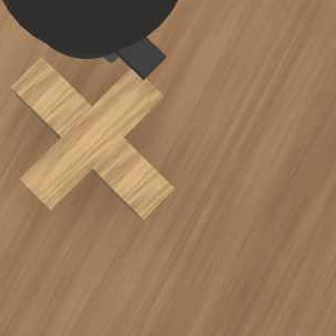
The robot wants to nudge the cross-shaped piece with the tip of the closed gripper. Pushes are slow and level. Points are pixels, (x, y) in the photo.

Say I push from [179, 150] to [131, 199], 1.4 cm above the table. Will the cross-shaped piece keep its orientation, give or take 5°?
No.
